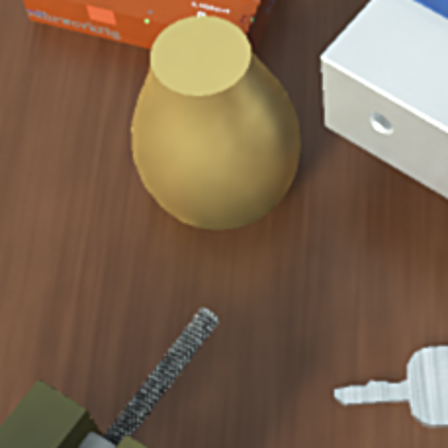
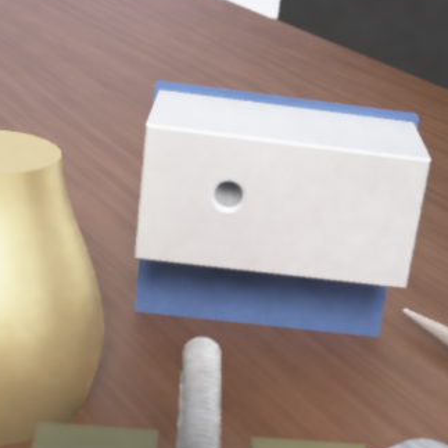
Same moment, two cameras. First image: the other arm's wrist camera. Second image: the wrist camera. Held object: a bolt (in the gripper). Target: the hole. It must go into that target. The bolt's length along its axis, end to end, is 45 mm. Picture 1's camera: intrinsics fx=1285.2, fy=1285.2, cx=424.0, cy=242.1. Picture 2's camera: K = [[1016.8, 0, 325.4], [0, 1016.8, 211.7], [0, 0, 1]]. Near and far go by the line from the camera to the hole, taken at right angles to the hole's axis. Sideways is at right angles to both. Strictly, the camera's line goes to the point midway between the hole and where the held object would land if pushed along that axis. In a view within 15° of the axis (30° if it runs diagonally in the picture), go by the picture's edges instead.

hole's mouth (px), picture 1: [380, 122]
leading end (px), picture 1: [210, 315]
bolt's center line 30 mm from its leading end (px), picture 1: [135, 413]
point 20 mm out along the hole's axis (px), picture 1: [337, 174]
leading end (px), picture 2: [201, 352]
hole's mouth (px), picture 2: [228, 195]
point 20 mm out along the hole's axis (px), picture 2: [225, 229]
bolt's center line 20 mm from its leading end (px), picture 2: [198, 426]
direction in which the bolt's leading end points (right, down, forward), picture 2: [-0.09, -0.40, 0.91]
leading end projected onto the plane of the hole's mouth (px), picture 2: [220, 197]
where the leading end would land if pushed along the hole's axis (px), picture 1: [375, 121]
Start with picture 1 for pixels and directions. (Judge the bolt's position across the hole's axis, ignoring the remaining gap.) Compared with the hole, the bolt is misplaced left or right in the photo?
Left
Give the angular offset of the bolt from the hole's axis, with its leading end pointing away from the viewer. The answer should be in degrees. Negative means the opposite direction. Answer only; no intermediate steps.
-1
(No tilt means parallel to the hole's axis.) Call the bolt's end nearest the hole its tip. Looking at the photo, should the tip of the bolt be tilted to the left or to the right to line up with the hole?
To the right.
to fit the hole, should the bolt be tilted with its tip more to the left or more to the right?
right
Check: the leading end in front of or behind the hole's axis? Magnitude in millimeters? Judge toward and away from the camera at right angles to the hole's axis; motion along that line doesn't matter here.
behind, 1.3 mm
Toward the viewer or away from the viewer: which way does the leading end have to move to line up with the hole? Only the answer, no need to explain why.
toward
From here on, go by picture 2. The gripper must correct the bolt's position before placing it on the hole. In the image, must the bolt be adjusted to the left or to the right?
To the right
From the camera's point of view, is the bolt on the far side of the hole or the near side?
The far side
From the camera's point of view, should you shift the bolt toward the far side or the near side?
The near side
